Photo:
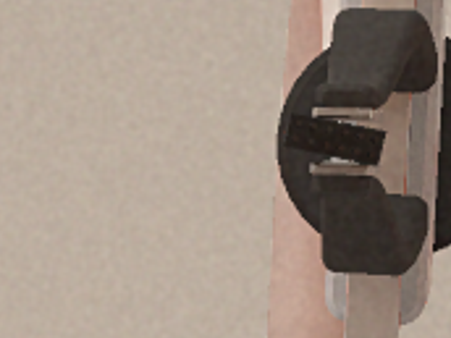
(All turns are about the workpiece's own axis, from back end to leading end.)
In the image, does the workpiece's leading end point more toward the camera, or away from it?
toward

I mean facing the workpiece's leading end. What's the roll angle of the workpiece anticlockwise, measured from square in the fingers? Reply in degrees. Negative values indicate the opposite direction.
-10

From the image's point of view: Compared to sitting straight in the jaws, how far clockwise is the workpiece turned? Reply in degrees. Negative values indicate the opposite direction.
10
